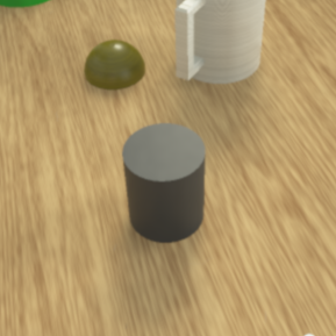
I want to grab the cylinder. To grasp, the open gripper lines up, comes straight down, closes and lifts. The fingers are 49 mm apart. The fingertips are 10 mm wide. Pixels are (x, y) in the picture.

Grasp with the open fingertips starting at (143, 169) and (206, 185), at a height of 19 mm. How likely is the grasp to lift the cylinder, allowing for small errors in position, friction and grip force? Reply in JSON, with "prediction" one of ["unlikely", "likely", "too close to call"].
{"prediction": "too close to call"}
